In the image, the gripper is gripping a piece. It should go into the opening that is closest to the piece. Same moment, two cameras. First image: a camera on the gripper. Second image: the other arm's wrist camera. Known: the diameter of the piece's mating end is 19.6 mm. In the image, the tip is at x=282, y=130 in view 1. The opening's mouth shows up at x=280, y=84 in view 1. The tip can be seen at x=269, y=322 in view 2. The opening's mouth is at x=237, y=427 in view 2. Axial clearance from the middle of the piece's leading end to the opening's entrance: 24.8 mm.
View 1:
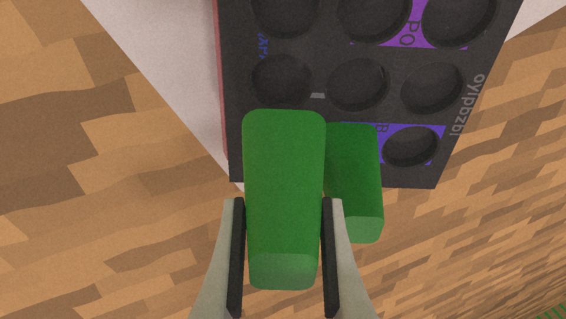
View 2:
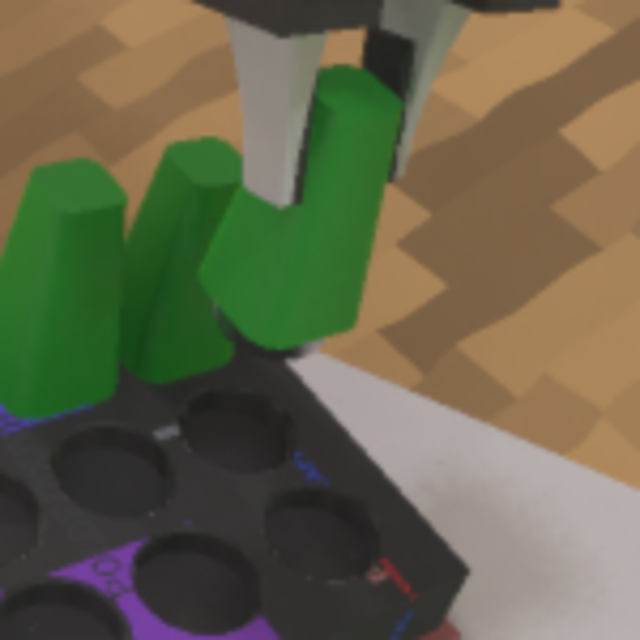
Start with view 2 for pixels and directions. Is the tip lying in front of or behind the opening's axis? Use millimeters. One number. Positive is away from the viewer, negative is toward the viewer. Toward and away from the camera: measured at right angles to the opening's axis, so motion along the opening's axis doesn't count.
-0.3
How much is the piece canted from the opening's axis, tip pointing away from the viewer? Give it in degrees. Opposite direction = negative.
0
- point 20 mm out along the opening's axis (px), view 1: x=280, y=119
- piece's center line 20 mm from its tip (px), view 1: x=282, y=180
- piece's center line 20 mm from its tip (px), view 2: x=301, y=227
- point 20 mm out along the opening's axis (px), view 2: x=265, y=344
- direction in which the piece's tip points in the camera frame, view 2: [-0.35, 0.66, 0.67]
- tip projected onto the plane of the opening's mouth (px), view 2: x=234, y=427
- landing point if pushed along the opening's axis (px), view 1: x=282, y=85
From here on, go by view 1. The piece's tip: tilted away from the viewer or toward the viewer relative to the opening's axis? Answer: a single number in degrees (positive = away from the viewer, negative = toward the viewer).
0
